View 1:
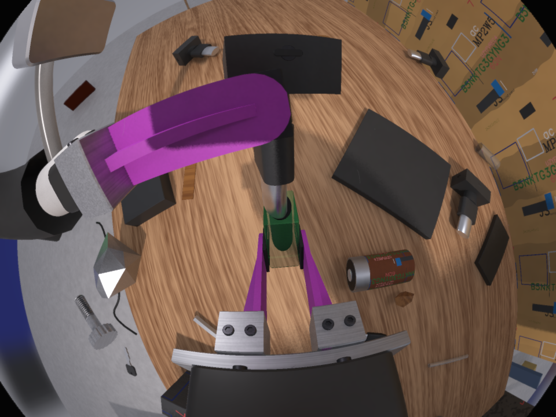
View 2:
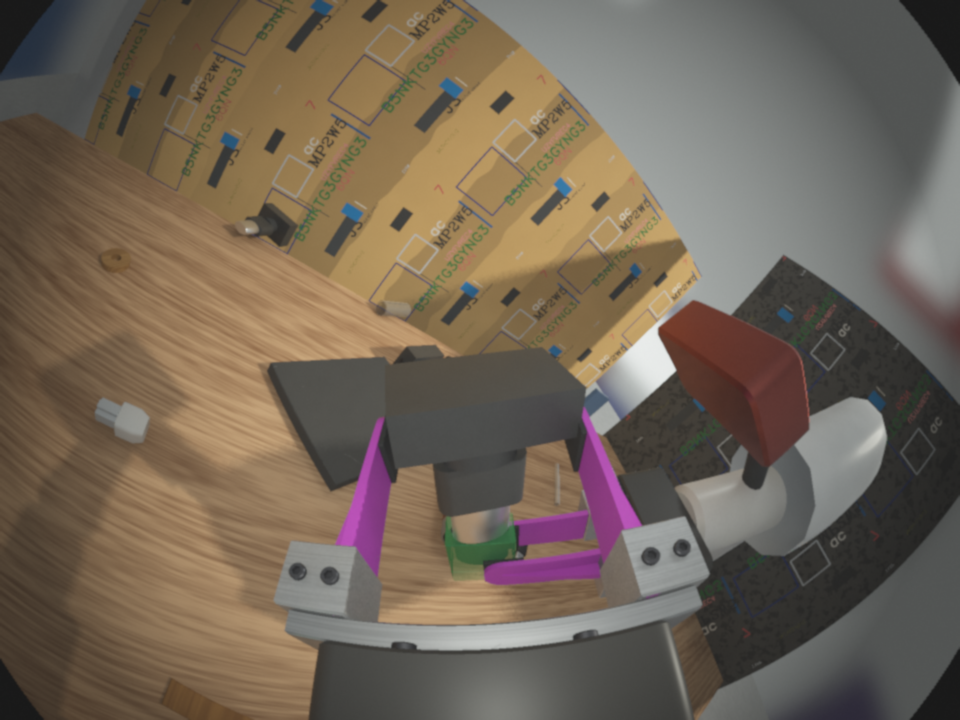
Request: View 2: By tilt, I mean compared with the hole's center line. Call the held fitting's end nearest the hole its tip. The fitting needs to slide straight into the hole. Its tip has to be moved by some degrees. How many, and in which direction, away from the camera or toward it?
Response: 2 degrees, away from the camera.
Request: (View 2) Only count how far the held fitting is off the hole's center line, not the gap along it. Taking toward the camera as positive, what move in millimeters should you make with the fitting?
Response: -2.6 mm
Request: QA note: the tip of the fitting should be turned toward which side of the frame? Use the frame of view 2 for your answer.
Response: Right
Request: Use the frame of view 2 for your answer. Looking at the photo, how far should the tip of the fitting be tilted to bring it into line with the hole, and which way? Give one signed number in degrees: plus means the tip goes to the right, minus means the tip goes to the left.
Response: 2°
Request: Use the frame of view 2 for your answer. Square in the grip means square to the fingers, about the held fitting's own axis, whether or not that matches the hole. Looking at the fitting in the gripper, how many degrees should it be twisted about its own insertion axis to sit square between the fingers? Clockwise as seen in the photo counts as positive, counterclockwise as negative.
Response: 13°
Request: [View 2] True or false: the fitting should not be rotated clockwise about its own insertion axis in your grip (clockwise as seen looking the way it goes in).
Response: False
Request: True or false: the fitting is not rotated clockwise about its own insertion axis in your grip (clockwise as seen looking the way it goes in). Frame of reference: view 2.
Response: True
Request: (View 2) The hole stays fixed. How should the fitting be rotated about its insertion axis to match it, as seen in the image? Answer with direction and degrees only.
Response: clockwise 13 degrees
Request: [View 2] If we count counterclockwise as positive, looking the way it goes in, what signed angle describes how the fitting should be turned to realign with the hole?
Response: -13°
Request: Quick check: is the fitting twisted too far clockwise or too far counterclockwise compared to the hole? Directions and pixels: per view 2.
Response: counterclockwise
